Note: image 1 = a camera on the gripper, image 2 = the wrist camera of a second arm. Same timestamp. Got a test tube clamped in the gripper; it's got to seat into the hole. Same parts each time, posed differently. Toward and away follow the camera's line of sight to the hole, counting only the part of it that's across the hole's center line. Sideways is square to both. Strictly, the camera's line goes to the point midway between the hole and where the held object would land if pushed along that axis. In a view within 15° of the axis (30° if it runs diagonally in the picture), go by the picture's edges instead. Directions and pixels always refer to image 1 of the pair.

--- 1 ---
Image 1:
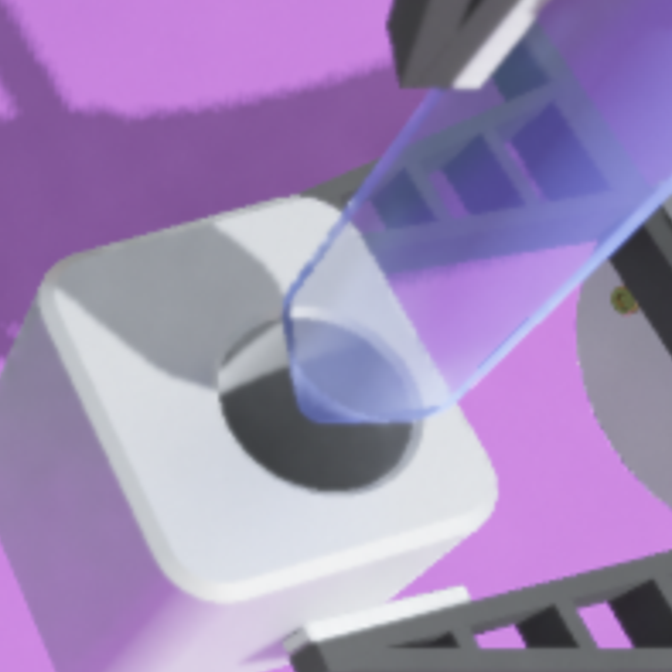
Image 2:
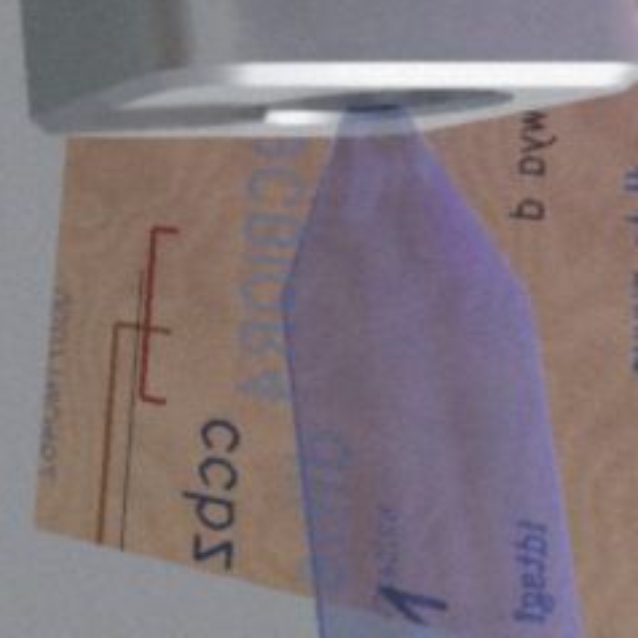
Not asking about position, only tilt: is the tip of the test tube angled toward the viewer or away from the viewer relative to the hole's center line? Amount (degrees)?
0°

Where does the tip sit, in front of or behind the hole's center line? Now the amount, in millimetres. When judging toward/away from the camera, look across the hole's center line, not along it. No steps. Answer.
in front, 0.3 mm

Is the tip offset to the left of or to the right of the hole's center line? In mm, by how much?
right, 0.5 mm

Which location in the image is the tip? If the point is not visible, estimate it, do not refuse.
(319, 402)

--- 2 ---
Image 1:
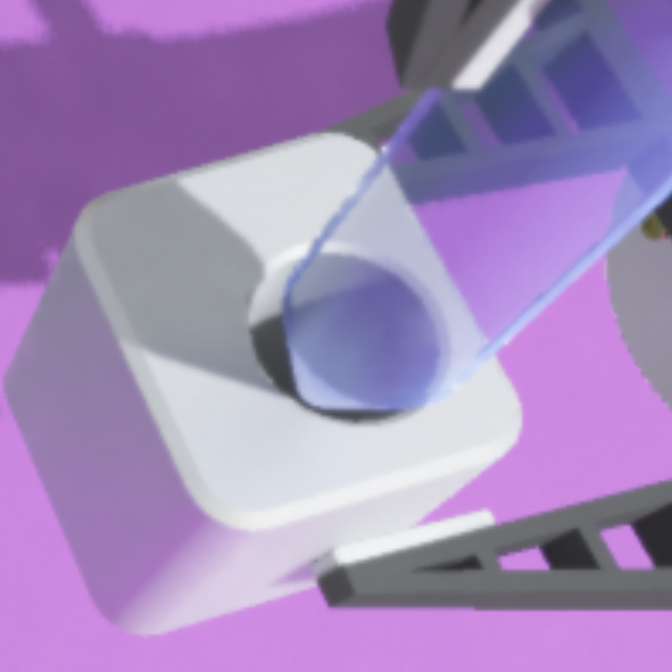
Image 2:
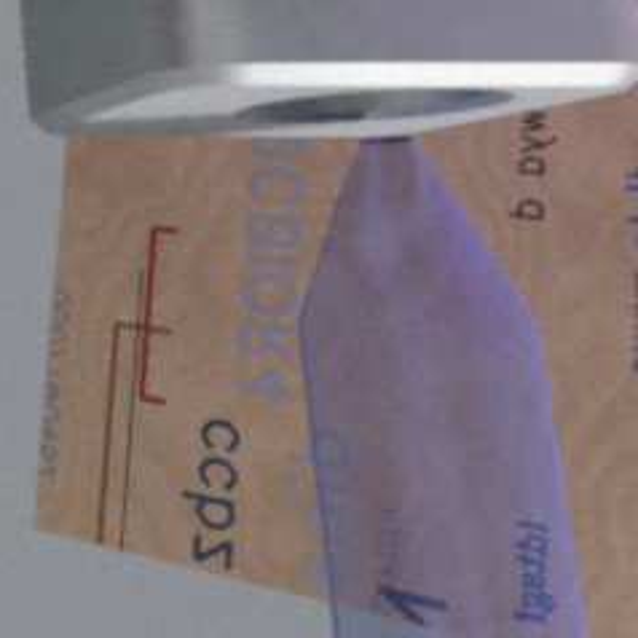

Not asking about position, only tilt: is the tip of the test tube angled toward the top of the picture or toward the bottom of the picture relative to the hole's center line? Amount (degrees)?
down, 1°

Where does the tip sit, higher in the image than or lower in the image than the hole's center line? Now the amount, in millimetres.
lower, 8.2 mm

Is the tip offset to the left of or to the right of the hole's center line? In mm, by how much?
left, 5.7 mm

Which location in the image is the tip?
(319, 386)
